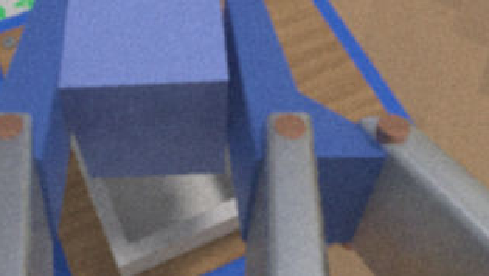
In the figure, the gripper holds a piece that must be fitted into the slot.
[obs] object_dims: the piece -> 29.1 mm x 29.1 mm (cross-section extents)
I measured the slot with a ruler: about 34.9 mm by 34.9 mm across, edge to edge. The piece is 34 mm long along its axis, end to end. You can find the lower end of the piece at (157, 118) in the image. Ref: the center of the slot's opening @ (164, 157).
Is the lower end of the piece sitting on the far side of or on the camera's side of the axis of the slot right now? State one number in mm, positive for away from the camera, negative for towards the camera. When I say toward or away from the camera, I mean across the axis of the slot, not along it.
0.1

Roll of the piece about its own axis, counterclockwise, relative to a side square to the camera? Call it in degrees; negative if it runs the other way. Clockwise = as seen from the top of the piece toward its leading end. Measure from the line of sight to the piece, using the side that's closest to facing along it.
-7

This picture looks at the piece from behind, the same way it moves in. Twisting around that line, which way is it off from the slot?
Clockwise.

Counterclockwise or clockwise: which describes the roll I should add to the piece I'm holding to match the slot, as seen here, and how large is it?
Counterclockwise, 23°.

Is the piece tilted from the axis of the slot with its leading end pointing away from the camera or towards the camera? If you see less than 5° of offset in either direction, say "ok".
Towards

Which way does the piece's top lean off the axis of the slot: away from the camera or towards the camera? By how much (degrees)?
Away, 10°

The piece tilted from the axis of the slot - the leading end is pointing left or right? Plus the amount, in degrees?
Right, 6°

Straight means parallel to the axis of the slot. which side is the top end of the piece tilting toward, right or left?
left

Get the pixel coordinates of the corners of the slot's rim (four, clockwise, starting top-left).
(81, 125), (194, 81), (251, 190), (128, 244)

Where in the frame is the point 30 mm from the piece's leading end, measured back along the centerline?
(144, 33)

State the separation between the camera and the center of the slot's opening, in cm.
15.8 cm

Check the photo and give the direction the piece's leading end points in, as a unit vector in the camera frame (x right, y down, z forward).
[0.09, 0.62, 0.78]

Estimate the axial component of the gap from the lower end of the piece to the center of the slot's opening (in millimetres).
26.1 mm

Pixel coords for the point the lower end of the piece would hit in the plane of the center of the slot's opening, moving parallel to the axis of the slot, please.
(156, 156)
